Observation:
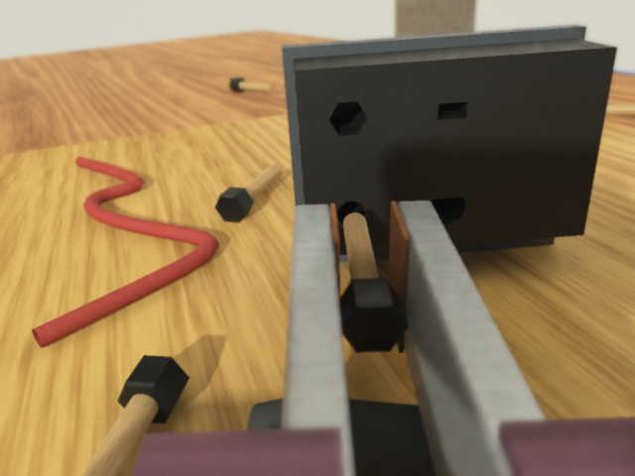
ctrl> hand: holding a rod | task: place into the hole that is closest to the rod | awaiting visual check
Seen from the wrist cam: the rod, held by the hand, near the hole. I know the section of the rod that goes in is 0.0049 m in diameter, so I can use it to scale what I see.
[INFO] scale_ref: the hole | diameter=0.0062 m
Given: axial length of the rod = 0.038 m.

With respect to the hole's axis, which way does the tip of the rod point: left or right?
Right
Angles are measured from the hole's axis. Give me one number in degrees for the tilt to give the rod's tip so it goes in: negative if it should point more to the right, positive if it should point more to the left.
+3°
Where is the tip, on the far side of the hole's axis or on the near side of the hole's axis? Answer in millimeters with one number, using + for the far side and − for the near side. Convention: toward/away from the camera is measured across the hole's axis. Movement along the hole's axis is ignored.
0.2
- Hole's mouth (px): (351, 215)
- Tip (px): (354, 223)
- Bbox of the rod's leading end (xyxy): [343, 212, 366, 233]
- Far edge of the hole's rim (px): (355, 227)
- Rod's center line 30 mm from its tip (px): (368, 300)
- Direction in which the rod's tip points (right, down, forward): [-0.01, -0.45, 0.89]
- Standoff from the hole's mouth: 3.9 mm
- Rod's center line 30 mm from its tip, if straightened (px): (377, 299)
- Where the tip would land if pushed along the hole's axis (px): (352, 215)
